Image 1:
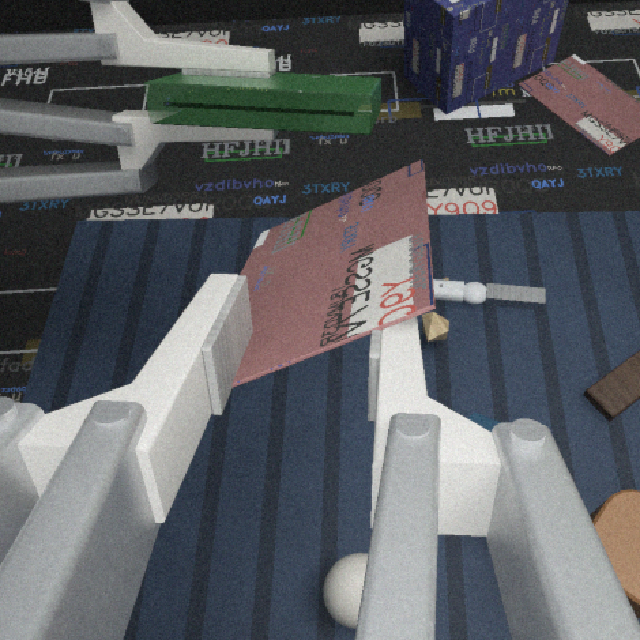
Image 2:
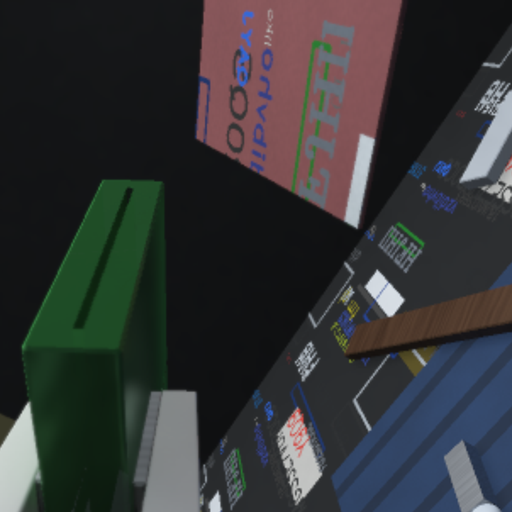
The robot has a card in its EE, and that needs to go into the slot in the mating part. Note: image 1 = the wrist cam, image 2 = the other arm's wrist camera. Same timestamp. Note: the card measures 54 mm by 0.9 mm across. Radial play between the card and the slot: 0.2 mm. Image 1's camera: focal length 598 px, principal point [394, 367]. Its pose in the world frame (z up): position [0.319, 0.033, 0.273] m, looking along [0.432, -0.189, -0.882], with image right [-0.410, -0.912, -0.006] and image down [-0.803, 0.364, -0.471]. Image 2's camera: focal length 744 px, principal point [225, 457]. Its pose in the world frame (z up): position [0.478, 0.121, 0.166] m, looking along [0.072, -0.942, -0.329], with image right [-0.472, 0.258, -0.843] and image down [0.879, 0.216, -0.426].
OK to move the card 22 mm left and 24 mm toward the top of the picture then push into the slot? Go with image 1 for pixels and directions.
Not yet. Swing the card's rear end 4° toward the top of the picture, pivoting on its tip. Roll it 27° clockwise, as seen from its rear end. Then make that move, and guide it straight in.

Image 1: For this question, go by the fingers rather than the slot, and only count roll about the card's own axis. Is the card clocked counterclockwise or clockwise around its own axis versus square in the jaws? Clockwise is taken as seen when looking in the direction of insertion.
counterclockwise
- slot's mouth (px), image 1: [258, 109]
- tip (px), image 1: [339, 198]
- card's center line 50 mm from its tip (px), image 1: [319, 272]
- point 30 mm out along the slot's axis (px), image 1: [228, 127]
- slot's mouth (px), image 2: [109, 243]
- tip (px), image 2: [265, 177]
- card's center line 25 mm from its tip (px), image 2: [287, 1]
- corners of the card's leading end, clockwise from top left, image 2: [198, 140], [202, 140], [356, 226], [351, 226]
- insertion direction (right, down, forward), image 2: [-0.03, 0.81, 0.59]
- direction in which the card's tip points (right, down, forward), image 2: [-0.10, 0.82, 0.56]
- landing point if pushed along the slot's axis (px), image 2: [264, 199]
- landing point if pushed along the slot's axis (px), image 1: [341, 195]

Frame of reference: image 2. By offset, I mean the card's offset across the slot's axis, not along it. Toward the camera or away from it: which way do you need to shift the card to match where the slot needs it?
Toward

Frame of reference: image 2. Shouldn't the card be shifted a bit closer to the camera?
Yes
